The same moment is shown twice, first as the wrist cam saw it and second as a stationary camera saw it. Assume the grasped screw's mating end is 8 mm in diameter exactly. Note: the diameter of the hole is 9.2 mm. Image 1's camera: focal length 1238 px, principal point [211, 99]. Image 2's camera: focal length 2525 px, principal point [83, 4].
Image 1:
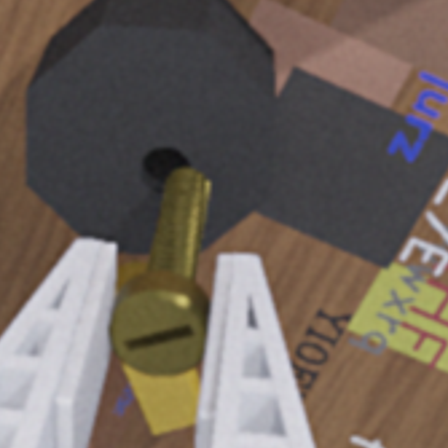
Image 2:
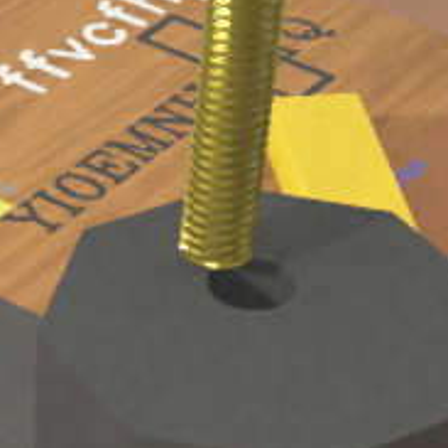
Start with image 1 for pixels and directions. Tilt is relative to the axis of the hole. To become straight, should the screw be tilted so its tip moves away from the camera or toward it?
It should be tilted so its tip moves away from the camera.

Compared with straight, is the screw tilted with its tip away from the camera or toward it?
It's tilted with its tip toward the camera.

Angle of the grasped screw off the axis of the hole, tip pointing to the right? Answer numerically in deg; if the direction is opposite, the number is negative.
2

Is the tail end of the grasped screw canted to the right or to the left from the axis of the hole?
Left

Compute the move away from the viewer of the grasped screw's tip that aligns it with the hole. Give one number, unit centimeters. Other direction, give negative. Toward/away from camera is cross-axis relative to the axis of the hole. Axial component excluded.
-0.2

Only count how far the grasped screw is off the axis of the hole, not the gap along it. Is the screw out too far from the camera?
Yes

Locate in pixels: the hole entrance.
[165, 170]

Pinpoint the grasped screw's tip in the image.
[187, 186]

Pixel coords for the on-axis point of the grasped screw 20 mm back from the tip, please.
[176, 245]

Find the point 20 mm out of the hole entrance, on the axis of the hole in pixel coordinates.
[157, 222]

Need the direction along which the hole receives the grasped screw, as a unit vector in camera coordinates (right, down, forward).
[0.03, -0.37, 0.93]

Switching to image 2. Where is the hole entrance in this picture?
[251, 283]

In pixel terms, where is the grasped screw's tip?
[215, 250]

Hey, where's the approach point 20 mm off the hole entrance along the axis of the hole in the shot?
[262, 117]

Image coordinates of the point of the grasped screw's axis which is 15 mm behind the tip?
[231, 124]

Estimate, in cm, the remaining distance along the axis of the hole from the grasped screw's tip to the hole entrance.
0.2 cm

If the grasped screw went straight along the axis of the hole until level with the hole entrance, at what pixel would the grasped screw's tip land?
[214, 266]

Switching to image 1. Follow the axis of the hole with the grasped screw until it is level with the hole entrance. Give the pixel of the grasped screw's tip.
[188, 181]
